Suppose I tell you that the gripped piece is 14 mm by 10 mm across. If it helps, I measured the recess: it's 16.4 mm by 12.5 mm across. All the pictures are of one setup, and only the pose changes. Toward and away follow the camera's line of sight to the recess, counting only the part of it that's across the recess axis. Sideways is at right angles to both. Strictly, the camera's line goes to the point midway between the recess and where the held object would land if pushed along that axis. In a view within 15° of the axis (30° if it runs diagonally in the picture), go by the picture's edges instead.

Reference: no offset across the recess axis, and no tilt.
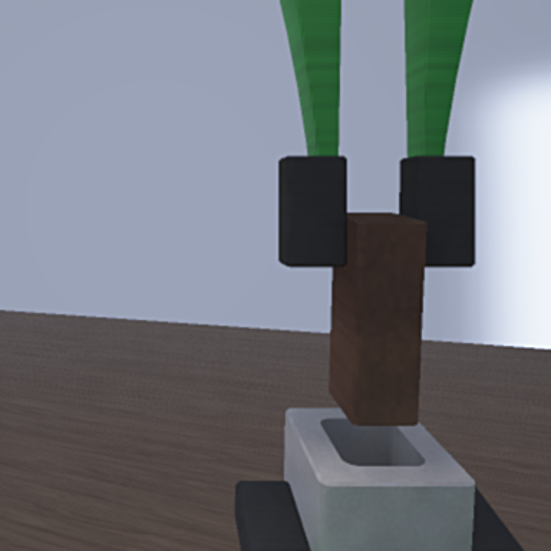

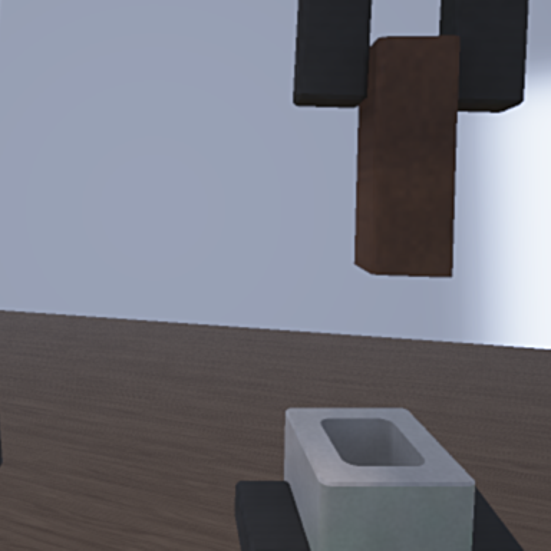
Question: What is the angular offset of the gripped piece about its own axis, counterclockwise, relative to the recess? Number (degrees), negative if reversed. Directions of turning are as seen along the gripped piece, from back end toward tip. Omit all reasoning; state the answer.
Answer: -8

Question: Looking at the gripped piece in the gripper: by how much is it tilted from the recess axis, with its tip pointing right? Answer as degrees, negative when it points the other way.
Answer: +1

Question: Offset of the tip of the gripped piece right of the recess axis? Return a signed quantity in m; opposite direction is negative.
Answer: +0.003

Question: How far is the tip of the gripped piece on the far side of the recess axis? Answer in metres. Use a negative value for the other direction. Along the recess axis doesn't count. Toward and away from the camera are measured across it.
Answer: -0.011

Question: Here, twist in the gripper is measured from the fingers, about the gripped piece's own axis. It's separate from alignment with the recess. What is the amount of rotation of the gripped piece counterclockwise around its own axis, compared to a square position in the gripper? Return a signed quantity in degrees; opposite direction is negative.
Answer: 0

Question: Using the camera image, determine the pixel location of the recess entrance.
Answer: [369, 440]

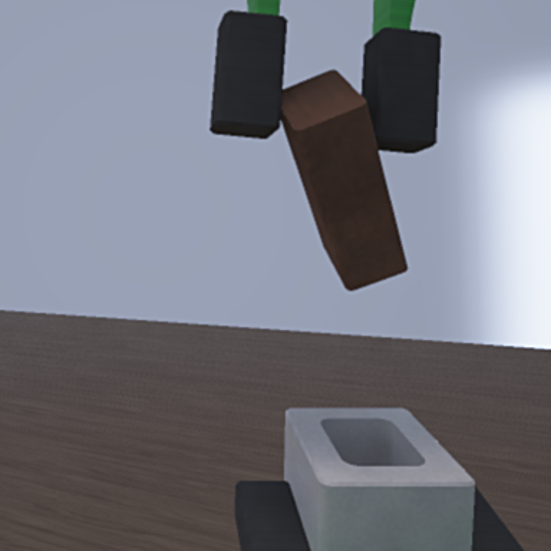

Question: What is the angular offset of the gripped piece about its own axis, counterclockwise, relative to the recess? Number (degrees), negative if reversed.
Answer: -1

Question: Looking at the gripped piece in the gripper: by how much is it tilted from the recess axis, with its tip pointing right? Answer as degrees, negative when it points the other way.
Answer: +13

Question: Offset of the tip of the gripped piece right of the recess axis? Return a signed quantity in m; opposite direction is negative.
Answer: -0.002

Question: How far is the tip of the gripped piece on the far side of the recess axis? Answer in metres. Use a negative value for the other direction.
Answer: +0.006

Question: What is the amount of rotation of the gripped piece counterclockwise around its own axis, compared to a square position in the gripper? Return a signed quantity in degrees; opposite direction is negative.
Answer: +5

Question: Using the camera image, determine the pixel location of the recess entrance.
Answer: [369, 440]

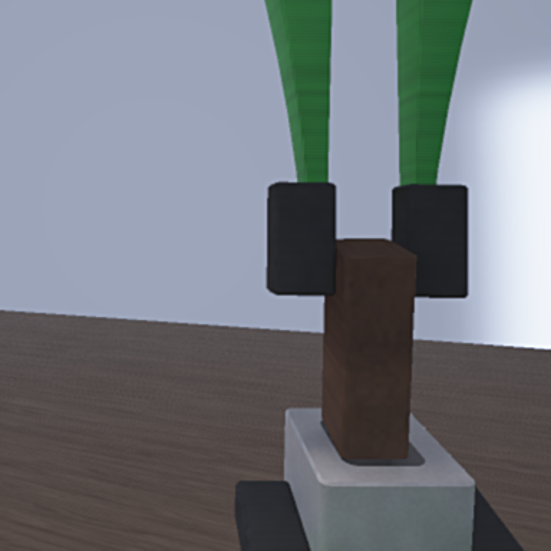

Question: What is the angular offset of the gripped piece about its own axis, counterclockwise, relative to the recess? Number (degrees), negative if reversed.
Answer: -2

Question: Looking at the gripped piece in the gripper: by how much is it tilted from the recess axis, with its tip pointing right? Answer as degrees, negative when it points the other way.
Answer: 0

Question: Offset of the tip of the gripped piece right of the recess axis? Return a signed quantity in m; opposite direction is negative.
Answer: -0.001

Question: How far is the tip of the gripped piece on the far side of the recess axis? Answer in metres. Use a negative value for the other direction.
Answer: -0.002

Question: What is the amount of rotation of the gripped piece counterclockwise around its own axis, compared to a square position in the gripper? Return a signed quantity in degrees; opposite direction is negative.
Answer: -2

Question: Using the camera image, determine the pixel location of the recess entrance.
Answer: [369, 440]

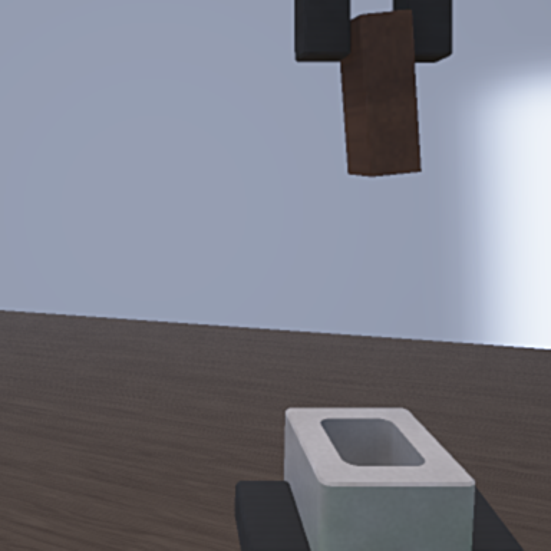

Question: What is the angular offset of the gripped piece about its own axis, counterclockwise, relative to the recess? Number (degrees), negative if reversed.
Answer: +3

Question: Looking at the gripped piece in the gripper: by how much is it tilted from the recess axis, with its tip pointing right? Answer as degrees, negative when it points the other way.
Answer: +6

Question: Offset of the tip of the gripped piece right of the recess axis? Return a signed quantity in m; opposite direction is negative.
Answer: +0.001

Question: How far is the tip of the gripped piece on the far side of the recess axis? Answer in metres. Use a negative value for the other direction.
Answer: +0.032

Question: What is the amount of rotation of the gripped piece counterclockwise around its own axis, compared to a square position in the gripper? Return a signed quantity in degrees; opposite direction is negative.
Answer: -1

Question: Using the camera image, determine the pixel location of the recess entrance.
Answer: [369, 440]

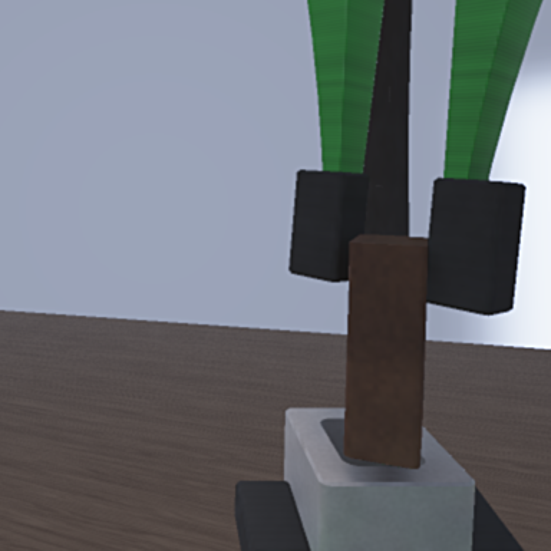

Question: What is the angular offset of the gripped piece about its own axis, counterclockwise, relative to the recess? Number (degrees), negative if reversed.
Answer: -24

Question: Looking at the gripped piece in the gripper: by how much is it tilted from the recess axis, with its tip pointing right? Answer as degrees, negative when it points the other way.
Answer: 0

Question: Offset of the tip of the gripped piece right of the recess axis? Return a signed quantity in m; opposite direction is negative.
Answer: +0.002

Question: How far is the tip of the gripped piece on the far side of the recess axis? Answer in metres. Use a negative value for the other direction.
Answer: -0.007

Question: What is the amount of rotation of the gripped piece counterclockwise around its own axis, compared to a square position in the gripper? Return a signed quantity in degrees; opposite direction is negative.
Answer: +27

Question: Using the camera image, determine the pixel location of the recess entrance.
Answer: [369, 440]

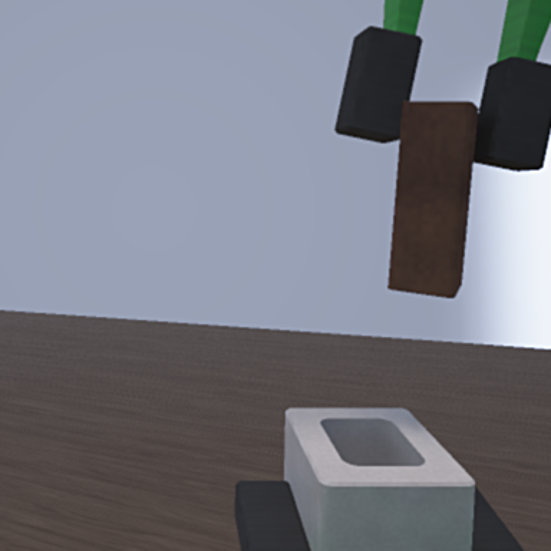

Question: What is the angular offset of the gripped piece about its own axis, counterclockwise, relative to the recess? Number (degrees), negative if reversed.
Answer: -30

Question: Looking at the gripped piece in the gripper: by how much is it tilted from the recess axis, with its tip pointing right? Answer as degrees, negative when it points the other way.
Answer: -2

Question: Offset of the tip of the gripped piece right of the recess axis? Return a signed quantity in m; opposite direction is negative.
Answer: +0.008

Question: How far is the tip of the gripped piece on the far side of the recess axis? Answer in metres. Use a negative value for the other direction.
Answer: +0.011

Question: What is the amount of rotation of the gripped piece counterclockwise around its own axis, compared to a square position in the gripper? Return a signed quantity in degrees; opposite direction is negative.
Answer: -30

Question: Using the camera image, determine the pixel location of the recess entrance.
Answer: [369, 440]
